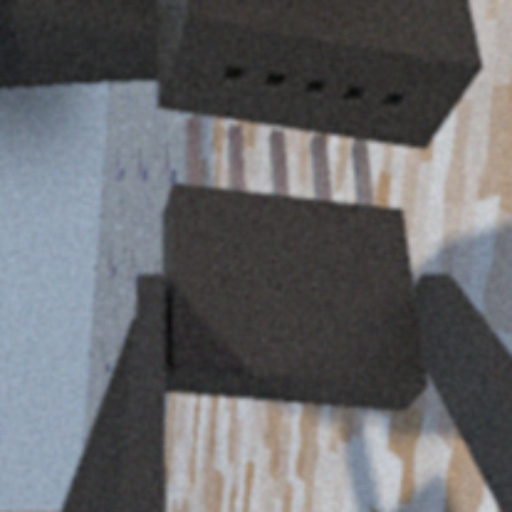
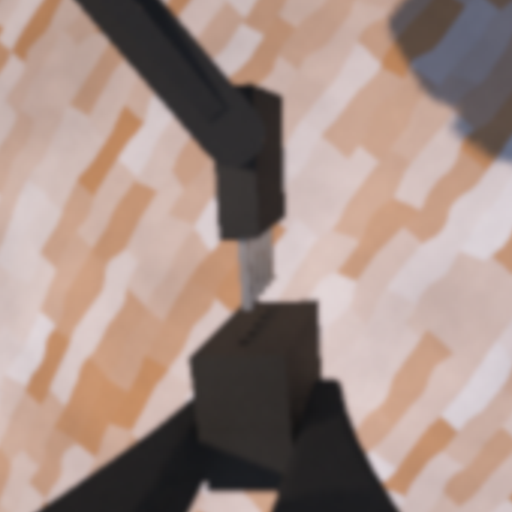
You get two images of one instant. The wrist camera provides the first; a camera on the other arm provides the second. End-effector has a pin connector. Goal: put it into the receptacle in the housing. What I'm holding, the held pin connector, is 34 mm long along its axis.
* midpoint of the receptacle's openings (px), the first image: (316, 88)
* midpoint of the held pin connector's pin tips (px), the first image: (276, 133)
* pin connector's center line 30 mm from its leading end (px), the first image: (292, 358)
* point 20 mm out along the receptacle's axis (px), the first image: (329, 224)
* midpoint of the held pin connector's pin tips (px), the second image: (260, 293)
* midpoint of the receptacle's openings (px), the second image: (261, 324)
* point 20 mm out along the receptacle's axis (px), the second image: (254, 212)
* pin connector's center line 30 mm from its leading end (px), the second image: (251, 113)
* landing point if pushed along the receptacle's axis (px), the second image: (262, 332)
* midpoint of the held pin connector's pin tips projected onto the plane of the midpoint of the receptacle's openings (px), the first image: (273, 90)
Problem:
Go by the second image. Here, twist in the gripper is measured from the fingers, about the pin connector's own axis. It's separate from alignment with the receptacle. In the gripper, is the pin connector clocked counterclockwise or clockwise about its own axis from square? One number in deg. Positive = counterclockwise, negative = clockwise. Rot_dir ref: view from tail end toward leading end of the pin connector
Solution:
-10
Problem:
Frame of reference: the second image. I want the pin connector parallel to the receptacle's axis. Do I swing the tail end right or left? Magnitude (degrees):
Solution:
0 degrees
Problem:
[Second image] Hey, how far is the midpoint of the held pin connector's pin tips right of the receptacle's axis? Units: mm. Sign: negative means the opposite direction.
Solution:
0.2
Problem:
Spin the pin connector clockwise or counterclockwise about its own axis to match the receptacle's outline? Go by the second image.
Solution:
clockwise
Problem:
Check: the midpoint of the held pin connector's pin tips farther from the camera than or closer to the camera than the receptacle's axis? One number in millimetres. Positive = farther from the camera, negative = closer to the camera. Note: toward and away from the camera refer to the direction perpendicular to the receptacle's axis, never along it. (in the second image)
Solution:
-5.2
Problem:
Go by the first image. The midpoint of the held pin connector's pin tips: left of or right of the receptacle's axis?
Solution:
left
